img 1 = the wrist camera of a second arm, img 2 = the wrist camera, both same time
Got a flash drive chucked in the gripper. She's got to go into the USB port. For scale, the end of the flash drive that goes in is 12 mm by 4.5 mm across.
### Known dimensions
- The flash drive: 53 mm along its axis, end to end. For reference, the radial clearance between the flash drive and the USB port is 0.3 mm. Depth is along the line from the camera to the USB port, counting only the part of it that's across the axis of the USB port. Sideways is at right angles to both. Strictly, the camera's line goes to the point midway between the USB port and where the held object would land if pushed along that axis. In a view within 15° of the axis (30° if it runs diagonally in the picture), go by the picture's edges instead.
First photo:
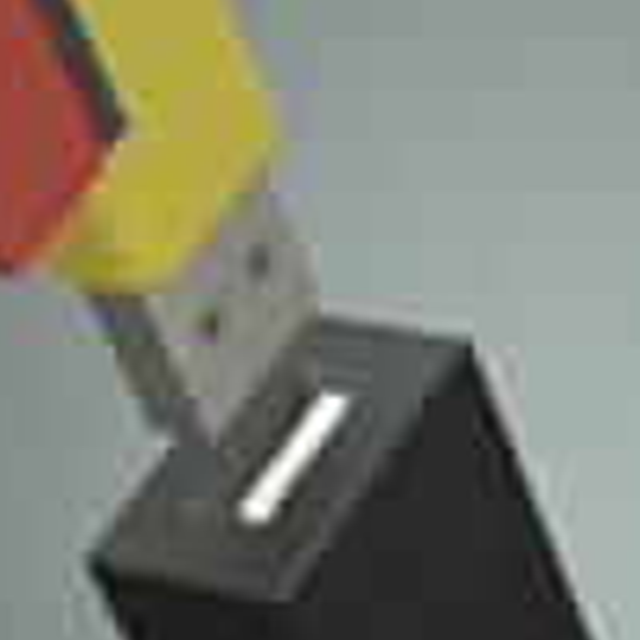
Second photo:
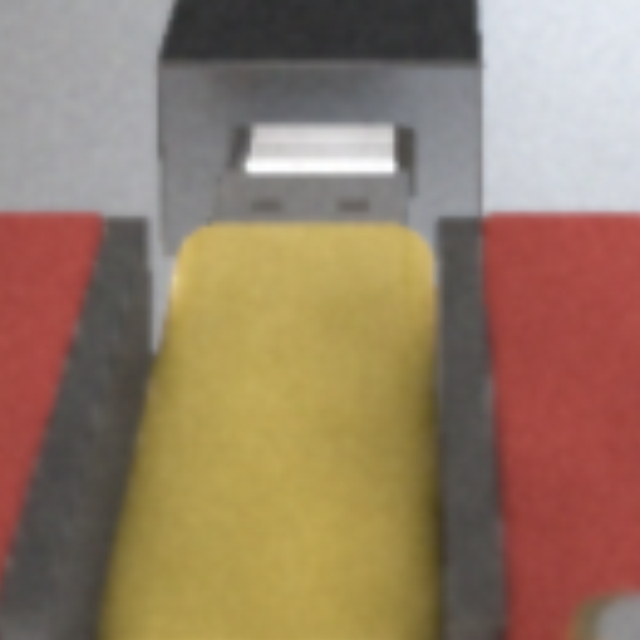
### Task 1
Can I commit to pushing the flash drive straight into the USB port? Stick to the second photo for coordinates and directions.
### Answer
Yes. It's lined up and straight, so push it straight in.
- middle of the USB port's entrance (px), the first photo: (276,443)
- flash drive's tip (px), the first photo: (237,365)
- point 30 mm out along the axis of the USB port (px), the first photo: (86,26)
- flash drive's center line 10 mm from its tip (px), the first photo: (175,229)
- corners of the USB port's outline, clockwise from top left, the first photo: (295,361), (369,373), (256,528), (181,514)
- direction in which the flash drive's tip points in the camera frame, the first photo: [0.24, 0.66, 0.71]
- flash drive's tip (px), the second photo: (314,201)
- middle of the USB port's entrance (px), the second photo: (320,163)
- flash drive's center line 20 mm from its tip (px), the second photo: (299,351)
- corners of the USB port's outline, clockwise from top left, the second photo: (223,126), (417,126), (416,199), (225,199)
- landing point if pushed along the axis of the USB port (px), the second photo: (317,162)
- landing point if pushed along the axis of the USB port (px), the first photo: (273,445)
